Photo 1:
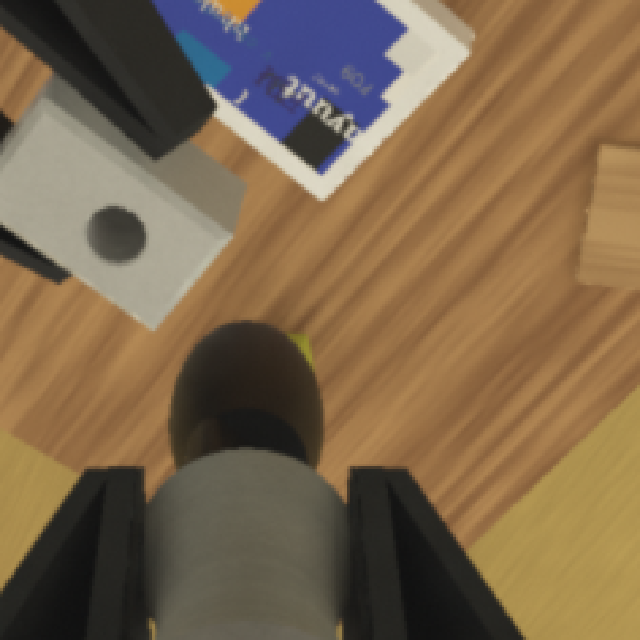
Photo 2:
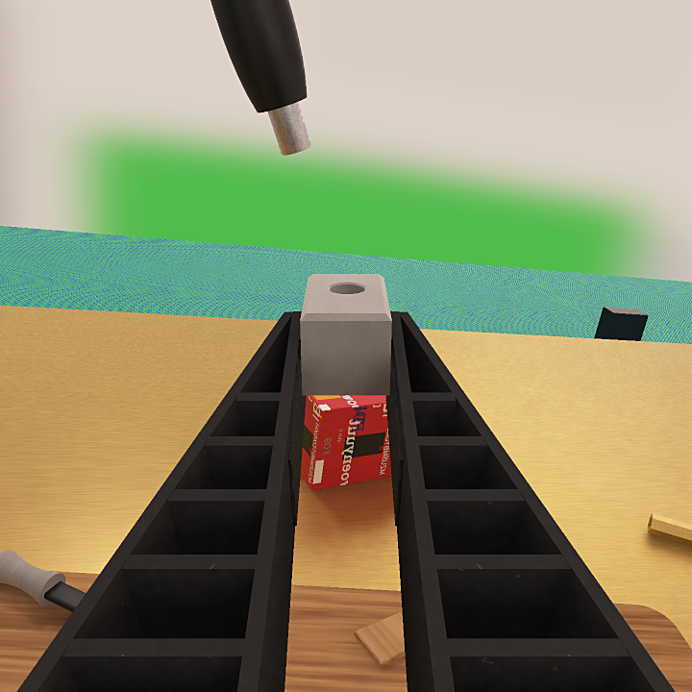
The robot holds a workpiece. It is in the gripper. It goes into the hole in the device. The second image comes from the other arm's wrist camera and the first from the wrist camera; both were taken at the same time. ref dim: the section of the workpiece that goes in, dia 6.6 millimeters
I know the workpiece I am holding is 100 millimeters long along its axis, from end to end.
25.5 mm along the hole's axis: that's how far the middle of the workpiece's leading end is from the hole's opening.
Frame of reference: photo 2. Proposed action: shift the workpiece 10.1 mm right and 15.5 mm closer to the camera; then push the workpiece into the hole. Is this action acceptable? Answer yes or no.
No. Swing the workpiece's back end 16° right and 4° farther from the camera, pivoting on its leading end. Then make that move, and slide it straight in.

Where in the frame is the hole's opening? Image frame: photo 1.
(115, 235)

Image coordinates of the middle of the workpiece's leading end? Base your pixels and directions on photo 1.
(246, 350)

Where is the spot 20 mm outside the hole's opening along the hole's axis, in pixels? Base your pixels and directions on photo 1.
(85, 313)

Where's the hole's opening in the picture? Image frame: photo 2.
(347, 288)

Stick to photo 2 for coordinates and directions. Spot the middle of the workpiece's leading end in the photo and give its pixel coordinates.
(296, 150)

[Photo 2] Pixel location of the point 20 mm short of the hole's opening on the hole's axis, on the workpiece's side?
(347, 188)

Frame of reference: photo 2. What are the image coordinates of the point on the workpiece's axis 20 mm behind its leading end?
(265, 50)

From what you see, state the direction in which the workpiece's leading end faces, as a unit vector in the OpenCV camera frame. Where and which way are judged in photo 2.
[0.27, 0.86, 0.44]

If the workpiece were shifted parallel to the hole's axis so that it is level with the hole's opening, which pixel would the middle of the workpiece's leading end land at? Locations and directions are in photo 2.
(299, 267)

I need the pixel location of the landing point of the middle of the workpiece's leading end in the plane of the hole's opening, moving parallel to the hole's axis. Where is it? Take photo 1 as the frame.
(270, 247)
